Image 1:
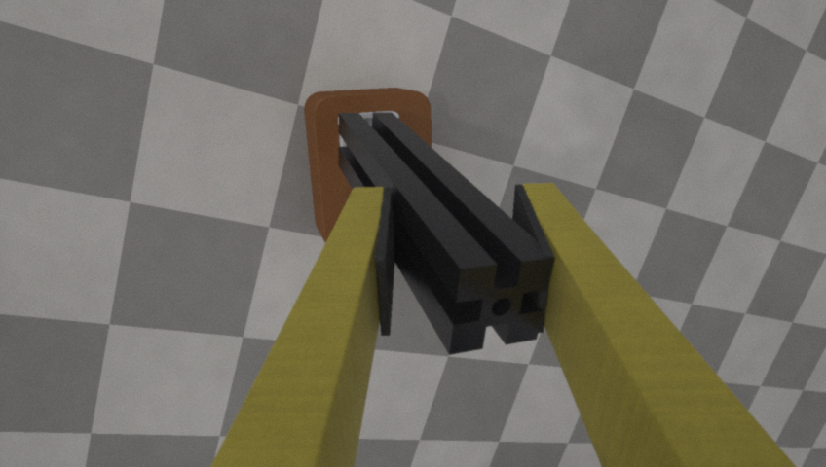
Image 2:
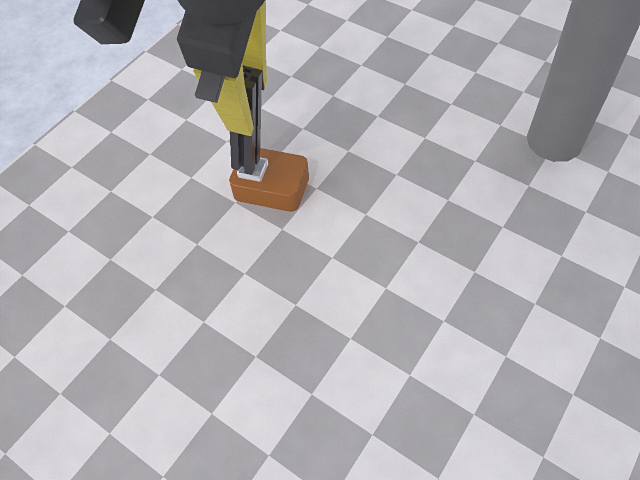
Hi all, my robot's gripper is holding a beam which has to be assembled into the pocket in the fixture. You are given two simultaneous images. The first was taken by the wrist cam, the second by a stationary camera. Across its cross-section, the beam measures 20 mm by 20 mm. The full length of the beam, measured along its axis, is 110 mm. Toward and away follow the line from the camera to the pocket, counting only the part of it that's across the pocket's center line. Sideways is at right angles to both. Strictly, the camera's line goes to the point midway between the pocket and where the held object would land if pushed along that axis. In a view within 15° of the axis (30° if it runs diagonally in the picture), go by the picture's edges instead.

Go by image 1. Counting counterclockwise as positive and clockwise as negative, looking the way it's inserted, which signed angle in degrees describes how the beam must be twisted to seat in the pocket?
3.0°
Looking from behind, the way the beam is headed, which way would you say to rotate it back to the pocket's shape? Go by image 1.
Counterclockwise.
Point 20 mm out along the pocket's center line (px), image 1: (386, 152)
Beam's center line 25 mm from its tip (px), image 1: (383, 161)
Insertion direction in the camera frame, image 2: [0.04, 0.53, 0.85]
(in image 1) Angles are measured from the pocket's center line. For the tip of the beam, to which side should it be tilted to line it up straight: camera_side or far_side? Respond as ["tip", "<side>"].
["tip", "far_side"]
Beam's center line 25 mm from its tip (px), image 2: (245, 146)
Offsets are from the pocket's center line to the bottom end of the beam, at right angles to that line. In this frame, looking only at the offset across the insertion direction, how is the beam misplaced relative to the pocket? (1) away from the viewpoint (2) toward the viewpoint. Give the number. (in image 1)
2
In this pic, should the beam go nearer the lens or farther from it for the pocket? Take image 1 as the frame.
Farther
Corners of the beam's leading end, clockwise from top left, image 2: (239, 151), (260, 158), (251, 175), (231, 168)
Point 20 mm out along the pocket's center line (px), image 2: (249, 152)
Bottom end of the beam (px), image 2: (245, 163)
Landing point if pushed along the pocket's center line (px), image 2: (247, 169)
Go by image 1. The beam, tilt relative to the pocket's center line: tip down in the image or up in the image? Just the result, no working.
Up
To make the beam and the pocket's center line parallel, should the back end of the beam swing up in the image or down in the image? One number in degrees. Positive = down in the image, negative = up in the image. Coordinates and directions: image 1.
-7.4
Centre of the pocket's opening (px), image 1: (371, 143)
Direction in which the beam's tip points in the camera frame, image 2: [-0.10, 0.49, 0.87]
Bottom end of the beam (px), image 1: (364, 139)
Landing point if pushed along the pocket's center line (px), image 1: (359, 135)
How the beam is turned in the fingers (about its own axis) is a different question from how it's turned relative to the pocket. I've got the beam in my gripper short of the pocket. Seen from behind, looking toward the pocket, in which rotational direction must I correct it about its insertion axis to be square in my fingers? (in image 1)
Counter-clockwise
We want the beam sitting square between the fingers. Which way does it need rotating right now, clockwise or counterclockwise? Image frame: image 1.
It needs rotating counterclockwise, by 6.0°.
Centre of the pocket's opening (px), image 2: (252, 166)
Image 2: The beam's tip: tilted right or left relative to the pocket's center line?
Left
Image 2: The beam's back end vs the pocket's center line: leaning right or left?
Right
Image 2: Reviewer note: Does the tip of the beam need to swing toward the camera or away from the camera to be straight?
The tip needs to swing 4.7° toward the camera.
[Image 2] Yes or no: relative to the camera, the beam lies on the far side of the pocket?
No
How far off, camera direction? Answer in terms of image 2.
2.5 mm too close to the camera.
